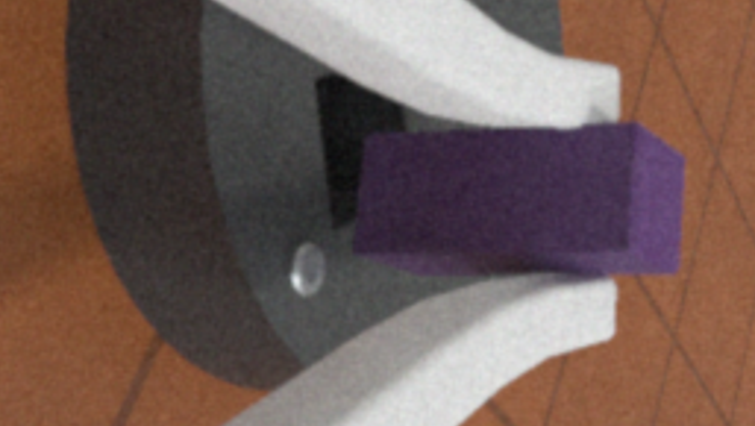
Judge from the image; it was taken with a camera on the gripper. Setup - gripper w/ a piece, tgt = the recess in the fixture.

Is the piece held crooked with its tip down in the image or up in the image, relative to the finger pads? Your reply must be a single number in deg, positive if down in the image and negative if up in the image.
+2.8
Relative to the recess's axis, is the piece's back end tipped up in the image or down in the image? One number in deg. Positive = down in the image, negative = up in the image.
-2.8
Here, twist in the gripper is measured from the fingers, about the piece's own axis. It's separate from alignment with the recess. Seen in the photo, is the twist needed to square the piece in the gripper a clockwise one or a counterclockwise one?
It's a counterclockwise twist.
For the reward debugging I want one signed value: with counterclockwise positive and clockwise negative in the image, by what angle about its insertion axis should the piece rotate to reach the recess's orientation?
27.3°
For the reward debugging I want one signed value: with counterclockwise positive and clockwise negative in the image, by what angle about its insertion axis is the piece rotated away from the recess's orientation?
-27.3°
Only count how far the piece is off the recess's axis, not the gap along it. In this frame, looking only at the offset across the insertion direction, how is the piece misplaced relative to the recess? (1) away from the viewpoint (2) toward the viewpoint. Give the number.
2
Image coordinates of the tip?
(387, 206)
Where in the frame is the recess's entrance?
(366, 139)
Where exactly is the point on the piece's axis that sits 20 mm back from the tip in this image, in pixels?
(535, 203)
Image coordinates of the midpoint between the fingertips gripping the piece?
(583, 200)
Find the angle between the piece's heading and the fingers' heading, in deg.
90.2
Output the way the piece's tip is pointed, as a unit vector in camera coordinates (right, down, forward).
[-0.93, 0.04, 0.37]
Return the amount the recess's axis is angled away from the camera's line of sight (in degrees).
56.5
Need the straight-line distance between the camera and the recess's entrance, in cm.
17.4 cm
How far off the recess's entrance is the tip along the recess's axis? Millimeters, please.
4.9 mm
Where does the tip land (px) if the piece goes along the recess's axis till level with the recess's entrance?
(353, 205)
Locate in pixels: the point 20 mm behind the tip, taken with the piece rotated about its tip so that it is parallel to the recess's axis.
(535, 211)
